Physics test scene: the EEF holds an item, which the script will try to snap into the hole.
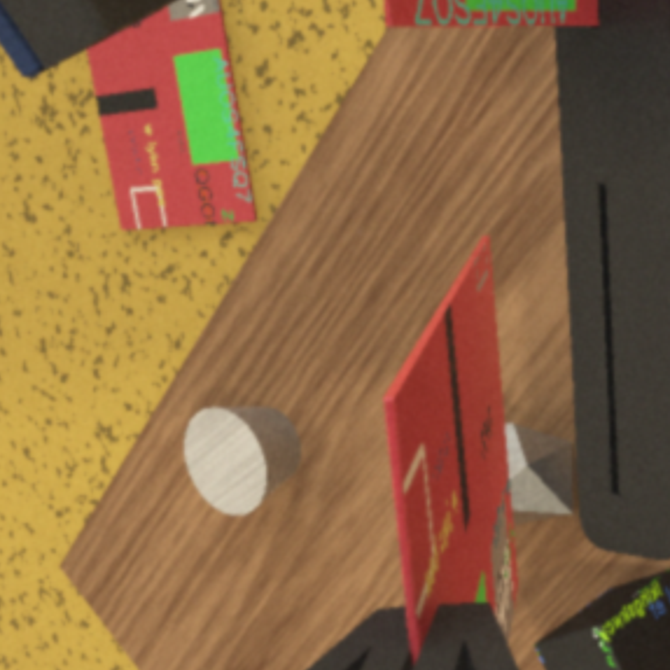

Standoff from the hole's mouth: 3.57 cm
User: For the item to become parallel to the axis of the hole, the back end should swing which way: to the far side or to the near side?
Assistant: Far side
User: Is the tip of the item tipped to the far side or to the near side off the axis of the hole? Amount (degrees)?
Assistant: Far side, 28 degrees
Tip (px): (501, 415)
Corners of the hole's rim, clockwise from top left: (597, 191), (604, 191), (617, 490), (610, 489)
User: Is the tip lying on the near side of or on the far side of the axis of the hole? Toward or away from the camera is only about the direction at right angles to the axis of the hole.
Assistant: Near side
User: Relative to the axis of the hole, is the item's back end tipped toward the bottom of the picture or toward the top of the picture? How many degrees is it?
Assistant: Down, 13 degrees
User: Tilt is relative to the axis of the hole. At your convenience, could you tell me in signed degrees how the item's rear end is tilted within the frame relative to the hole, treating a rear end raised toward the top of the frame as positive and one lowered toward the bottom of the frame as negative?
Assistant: -13°
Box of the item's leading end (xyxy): [484, 244, 517, 575]
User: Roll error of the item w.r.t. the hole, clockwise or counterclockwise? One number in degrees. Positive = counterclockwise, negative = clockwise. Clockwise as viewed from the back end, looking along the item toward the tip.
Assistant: 1
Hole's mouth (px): (607, 345)
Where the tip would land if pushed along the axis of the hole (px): (620, 362)
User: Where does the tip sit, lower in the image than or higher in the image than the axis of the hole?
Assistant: Lower
